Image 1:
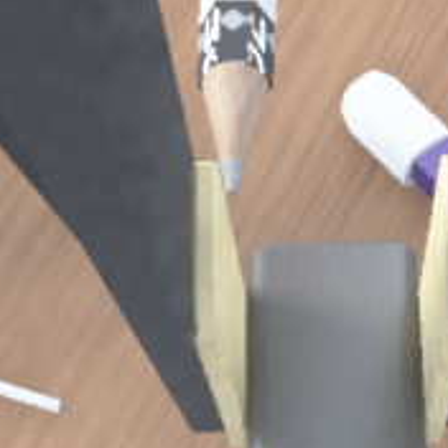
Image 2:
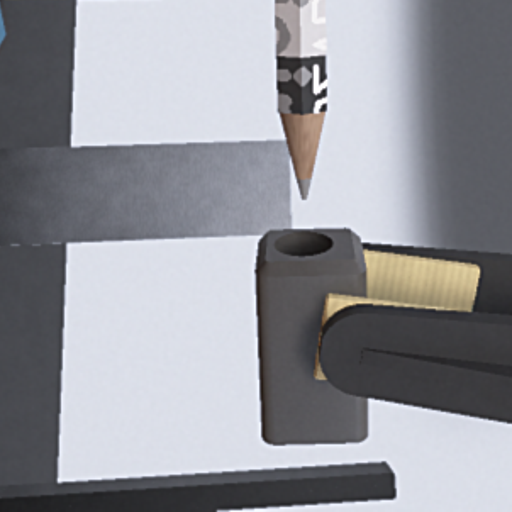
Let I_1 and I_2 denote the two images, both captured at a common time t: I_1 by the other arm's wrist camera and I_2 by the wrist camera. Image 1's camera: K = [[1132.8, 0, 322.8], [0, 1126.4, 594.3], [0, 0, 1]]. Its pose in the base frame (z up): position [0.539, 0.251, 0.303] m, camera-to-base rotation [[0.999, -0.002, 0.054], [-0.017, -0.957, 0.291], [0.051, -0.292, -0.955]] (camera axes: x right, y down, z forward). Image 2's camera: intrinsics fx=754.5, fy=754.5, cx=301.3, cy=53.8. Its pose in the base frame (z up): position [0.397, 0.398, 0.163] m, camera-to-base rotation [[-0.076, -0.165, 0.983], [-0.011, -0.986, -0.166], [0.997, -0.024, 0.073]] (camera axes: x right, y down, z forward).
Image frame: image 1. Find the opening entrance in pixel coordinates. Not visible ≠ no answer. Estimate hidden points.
[333, 288]
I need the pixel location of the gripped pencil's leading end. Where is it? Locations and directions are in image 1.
[231, 193]
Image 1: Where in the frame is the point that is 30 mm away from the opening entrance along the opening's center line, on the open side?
[328, 101]
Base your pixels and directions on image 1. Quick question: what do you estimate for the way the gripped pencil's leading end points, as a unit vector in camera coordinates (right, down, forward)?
[-0.01, 0.95, -0.30]
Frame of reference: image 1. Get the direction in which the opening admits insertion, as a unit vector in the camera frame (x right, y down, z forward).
[0.02, 0.95, -0.31]
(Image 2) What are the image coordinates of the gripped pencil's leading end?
[304, 199]
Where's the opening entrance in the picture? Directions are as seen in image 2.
[303, 243]
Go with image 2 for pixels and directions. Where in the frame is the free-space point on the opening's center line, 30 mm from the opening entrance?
[299, 106]
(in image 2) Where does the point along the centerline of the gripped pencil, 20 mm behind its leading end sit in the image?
[302, 96]
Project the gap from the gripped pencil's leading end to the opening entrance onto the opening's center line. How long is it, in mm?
14.9 mm
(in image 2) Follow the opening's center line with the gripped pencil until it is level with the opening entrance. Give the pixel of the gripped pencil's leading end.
[306, 271]
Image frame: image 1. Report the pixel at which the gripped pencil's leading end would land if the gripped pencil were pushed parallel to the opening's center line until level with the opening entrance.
[230, 289]
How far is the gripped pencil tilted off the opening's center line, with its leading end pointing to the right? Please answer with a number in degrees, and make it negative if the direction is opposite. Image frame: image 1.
-1
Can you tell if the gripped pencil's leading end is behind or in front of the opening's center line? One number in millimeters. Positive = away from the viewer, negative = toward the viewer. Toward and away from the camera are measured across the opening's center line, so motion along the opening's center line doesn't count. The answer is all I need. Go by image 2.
-13.4
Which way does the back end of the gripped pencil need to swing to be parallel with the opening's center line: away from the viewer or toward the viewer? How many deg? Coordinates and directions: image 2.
Toward, 1°
